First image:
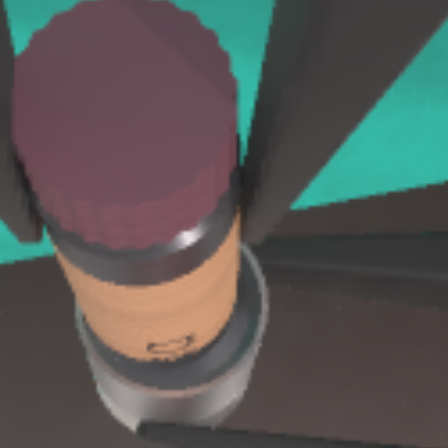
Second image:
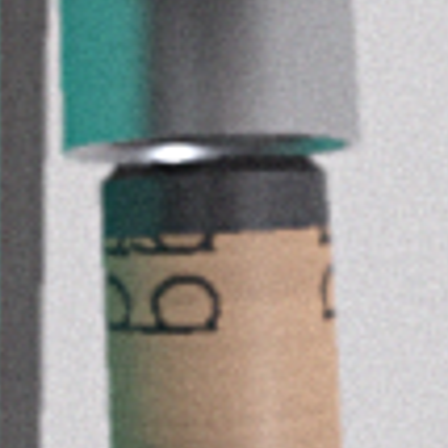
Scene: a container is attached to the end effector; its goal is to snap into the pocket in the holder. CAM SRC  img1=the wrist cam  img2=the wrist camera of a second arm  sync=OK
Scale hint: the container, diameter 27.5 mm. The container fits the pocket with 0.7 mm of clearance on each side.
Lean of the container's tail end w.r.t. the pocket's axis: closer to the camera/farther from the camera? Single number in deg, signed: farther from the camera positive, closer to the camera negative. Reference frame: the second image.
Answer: 3

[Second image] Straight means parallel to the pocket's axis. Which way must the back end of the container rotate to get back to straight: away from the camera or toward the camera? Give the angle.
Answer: Toward the camera, 3°

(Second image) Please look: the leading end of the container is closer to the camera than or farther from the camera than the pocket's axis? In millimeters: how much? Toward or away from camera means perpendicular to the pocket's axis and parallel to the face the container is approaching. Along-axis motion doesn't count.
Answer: 2.0 mm farther

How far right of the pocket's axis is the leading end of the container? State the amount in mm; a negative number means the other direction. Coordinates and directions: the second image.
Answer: 0.0

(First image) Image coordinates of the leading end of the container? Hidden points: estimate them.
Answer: [160, 299]

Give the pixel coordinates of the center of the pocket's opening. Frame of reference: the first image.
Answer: [171, 302]

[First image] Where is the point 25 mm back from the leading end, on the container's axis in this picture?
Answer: [150, 247]

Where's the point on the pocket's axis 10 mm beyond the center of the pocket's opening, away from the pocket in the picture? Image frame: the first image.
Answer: [171, 283]

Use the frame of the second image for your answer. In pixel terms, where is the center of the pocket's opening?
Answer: [212, 151]

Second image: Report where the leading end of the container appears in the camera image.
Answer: [212, 161]

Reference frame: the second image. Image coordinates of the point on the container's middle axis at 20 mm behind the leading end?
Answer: [220, 328]

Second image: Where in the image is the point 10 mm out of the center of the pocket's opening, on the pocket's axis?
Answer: [216, 236]

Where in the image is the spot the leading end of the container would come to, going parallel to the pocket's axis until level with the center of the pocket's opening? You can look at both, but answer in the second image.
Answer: [212, 153]

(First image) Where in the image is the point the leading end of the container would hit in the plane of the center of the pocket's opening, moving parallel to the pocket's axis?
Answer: [160, 301]
